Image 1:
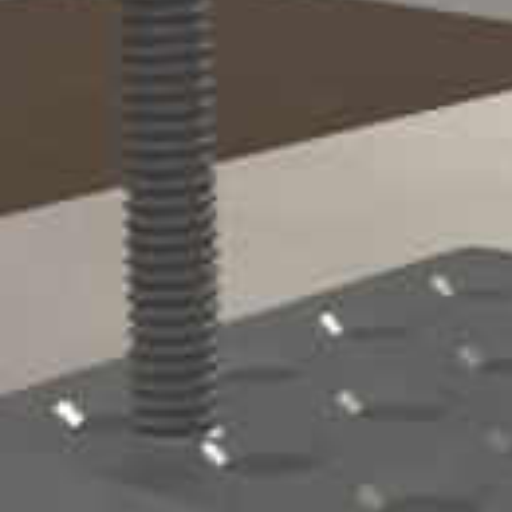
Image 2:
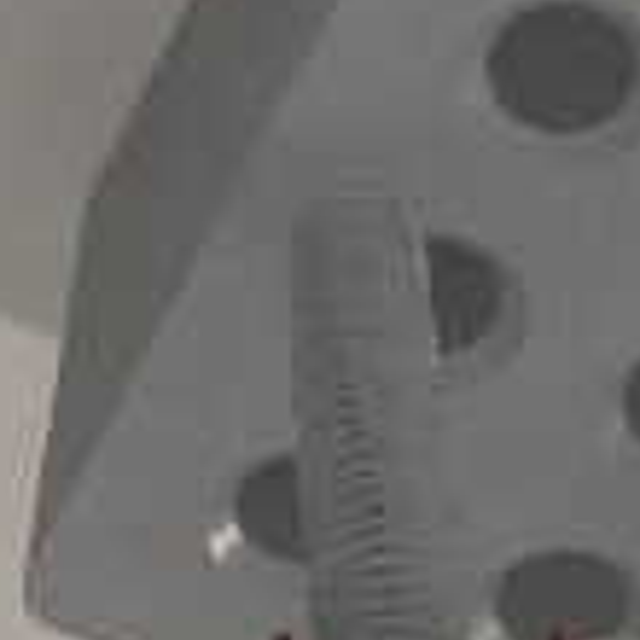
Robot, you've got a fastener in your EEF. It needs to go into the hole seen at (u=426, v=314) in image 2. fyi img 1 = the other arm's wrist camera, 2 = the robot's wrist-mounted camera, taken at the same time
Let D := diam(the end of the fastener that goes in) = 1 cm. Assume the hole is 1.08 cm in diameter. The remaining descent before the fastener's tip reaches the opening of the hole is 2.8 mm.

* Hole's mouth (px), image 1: [269, 451]
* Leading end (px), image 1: [177, 436]
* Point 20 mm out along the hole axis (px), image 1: [261, 272]
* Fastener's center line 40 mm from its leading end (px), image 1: [166, 55]
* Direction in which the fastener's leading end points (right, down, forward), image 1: [-0.04, 0.95, 0.31]
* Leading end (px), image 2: [353, 242]
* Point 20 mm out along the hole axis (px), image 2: [423, 487]
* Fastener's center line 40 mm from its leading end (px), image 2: [388, 609]
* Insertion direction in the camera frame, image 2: [-0.06, -0.58, 0.81]
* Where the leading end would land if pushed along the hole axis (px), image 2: [354, 220]
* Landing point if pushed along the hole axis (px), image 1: [179, 461]
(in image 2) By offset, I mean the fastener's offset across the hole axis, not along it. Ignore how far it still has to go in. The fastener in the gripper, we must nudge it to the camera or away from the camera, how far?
Away from the camera, 8.1 mm.
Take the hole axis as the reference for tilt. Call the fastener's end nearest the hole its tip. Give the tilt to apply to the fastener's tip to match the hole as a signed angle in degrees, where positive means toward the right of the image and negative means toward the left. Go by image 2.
+4.8°
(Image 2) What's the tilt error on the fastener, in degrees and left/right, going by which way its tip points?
4.8° left
